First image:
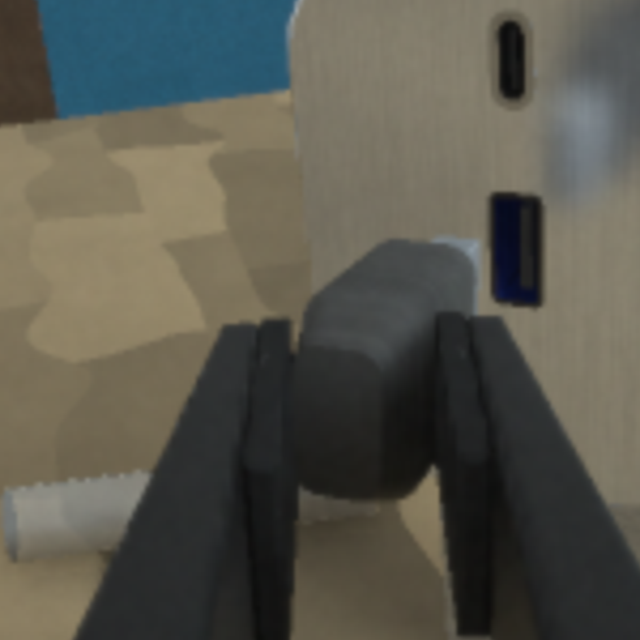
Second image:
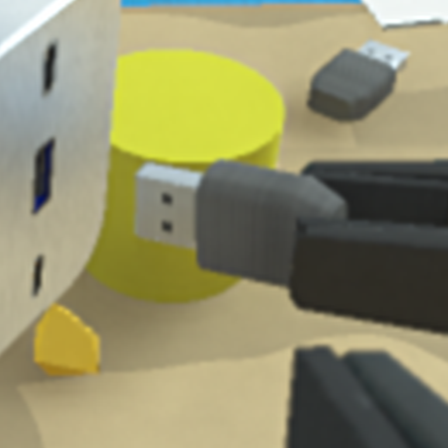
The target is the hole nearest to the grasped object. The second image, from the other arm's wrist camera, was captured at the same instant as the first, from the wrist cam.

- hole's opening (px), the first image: (516, 250)
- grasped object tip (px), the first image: (457, 295)
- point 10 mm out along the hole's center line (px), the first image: (488, 286)
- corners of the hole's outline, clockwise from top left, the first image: (493, 196), (536, 200), (538, 303), (497, 298)
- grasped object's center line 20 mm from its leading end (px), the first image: (394, 363)
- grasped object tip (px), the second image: (141, 199)
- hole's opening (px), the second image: (43, 176)
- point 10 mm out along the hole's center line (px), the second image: (93, 196)
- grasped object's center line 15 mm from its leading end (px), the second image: (224, 217)
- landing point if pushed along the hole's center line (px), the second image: (43, 161)
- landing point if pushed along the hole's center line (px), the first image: (514, 224)
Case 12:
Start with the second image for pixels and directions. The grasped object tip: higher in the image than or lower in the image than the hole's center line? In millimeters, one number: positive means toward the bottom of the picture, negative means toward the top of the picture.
-2.3
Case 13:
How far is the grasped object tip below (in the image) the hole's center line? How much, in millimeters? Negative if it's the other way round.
-2.3
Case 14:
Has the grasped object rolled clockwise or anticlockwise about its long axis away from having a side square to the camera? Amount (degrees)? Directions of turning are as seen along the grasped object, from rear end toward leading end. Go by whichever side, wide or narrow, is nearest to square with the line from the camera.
33° anticlockwise
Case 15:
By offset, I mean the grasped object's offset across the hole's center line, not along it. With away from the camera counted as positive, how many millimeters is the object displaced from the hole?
-2.1 mm
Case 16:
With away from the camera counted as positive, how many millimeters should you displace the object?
2.1 mm
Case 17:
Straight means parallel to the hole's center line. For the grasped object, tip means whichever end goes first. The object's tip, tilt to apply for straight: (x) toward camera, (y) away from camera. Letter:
x
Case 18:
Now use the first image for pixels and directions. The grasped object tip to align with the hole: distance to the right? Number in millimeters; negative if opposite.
+0.3
